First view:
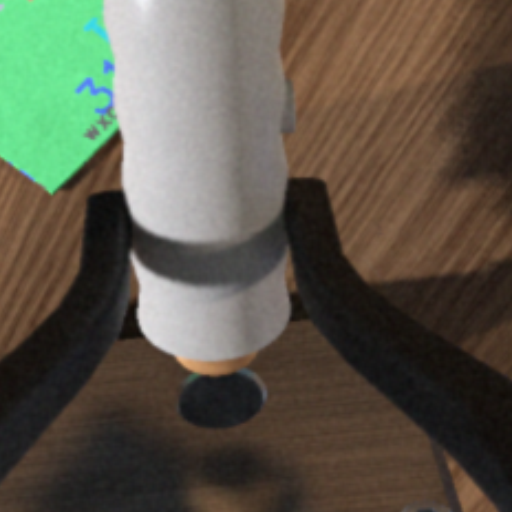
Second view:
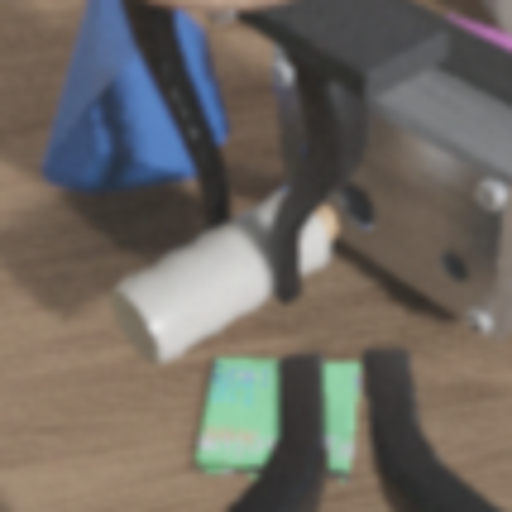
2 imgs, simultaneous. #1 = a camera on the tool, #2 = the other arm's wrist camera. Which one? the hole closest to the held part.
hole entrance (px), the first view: (220,395)
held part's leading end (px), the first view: (216,347)
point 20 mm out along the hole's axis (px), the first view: (206,289)
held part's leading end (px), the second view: (321,217)
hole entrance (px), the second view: (356,204)
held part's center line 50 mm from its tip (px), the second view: (160,312)
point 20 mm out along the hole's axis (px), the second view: (300,242)
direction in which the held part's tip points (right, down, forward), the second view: [0.75, -0.50, 0.44]
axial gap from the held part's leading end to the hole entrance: 12.1 mm
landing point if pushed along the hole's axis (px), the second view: (354,194)
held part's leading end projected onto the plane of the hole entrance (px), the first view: (224,410)

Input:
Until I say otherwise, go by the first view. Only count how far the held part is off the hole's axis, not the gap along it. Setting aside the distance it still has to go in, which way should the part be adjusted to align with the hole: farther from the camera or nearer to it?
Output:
Farther

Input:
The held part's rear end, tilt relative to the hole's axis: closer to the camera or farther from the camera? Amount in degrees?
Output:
closer, 1.2°

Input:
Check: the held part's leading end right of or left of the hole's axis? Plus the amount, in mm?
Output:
right, 0.4 mm

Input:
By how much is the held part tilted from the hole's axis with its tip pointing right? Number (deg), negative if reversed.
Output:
-2.8

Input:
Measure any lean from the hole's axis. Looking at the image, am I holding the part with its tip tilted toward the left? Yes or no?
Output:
Yes

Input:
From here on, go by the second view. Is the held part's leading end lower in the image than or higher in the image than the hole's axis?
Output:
higher

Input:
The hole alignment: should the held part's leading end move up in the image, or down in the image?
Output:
down
